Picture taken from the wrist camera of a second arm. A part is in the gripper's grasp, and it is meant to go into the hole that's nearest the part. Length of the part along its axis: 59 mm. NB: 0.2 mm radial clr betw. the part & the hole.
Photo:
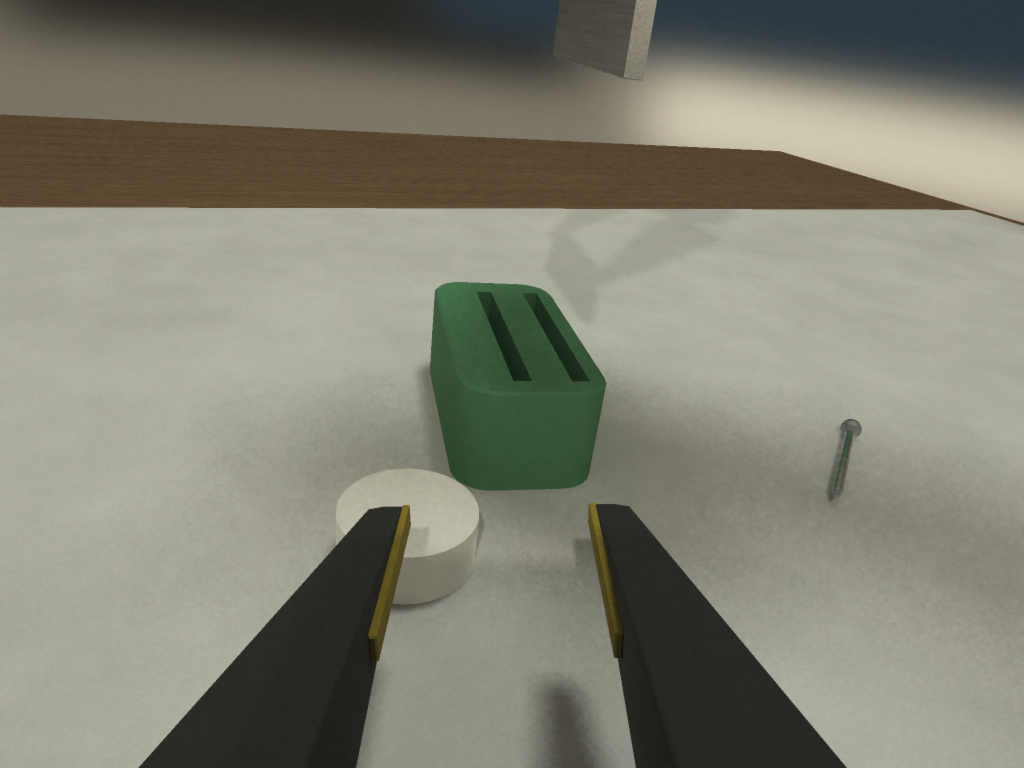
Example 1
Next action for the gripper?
It's lined up and straight, so guide it straight in.
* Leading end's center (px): [591, 66]
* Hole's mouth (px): [552, 331]
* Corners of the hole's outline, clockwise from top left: [522, 293], [536, 293], [590, 381], [572, 381]

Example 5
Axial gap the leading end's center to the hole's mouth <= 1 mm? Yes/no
No
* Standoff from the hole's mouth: 73.6 mm
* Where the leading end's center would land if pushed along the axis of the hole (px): [552, 331]
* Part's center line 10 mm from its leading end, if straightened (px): [597, 22]
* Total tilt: 0 deg
